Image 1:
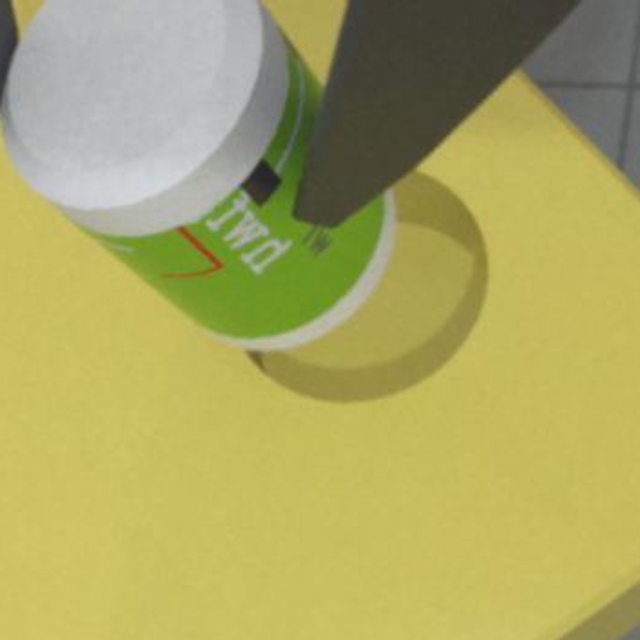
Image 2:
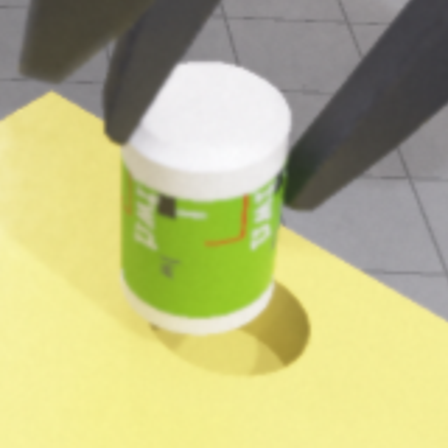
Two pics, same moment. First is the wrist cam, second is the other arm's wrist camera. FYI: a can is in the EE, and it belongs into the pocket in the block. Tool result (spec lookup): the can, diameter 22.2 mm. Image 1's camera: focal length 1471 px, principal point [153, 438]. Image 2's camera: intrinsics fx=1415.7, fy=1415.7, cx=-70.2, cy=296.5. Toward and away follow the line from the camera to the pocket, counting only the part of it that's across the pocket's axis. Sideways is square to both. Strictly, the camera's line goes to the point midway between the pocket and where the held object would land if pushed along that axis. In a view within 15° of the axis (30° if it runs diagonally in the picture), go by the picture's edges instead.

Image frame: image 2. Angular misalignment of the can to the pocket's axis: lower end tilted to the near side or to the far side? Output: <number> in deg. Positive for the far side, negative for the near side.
5
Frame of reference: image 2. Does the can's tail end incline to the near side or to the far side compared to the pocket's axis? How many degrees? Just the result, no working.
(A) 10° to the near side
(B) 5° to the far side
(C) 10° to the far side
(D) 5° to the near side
D
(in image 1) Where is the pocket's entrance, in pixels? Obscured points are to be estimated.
[355, 279]
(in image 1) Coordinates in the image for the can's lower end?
[288, 246]
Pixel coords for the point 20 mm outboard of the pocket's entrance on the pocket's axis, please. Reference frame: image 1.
[311, 180]
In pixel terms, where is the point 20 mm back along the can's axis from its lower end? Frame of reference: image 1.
[198, 149]
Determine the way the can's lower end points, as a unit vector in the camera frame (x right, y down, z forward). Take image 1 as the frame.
[0.45, 0.28, 0.85]
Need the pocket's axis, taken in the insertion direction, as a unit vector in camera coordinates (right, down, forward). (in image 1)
[0.30, 0.31, 0.90]
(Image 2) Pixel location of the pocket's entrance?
[227, 316]
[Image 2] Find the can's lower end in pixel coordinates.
[195, 288]
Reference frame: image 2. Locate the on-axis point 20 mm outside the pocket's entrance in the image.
[255, 215]
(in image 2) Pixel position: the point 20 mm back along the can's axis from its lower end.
[200, 188]
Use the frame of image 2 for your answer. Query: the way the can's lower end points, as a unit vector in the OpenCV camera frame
[0.10, 0.69, 0.71]
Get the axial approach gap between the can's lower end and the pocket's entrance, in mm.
4.7 mm
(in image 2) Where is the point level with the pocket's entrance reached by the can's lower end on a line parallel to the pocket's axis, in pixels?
[190, 311]
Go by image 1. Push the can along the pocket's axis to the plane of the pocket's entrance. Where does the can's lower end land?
[299, 267]
